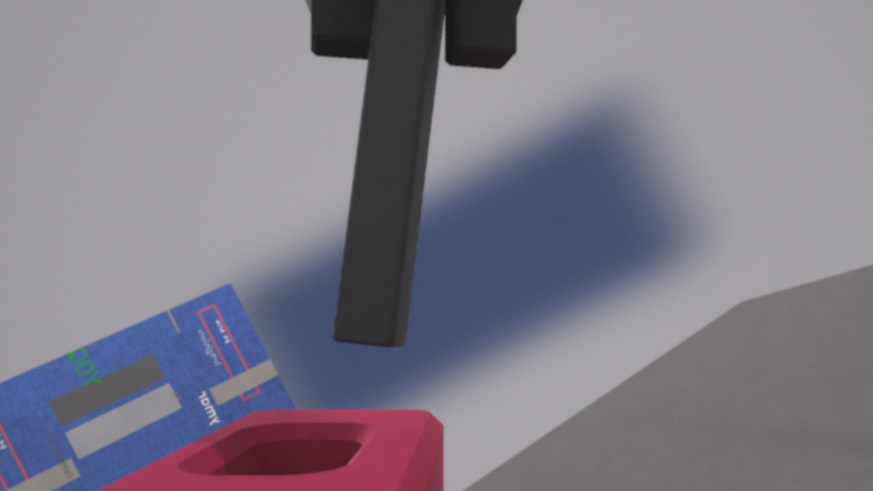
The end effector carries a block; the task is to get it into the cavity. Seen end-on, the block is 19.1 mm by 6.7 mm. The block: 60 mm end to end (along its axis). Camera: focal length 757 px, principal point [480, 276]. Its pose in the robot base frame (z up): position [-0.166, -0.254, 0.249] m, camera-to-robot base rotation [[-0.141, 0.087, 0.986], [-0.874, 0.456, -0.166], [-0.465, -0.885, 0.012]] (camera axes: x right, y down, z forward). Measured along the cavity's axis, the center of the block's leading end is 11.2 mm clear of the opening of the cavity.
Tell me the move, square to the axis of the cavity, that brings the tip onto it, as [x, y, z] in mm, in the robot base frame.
[-1.4, 8.3, 4.2]
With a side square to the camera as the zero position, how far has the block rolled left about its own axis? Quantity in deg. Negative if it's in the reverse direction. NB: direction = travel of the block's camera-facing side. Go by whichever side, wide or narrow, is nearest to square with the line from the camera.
6
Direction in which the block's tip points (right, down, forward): [-0.11, 0.99, -0.09]
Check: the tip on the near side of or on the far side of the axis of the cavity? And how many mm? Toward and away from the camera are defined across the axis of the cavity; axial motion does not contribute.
0.9 mm to the far side
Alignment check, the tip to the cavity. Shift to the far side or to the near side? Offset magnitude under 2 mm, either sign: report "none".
none
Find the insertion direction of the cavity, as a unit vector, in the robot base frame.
[0.06, 0.46, -0.89]
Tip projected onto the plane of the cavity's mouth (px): [371, 439]
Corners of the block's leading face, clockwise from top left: [330, 341], [354, 341], [405, 346], [393, 348]
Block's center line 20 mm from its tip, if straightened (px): [372, 175]
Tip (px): [372, 344]
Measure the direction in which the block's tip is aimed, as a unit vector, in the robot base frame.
[0.02, 0.56, -0.83]
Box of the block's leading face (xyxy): [330, 341, 405, 348]
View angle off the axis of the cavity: 79°
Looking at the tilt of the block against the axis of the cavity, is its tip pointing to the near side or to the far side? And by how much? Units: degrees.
2° to the near side
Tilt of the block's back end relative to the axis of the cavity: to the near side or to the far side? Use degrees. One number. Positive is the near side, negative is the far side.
-2
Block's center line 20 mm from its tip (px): [392, 178]
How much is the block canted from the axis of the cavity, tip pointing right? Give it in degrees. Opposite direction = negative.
-7
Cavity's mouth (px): [289, 444]
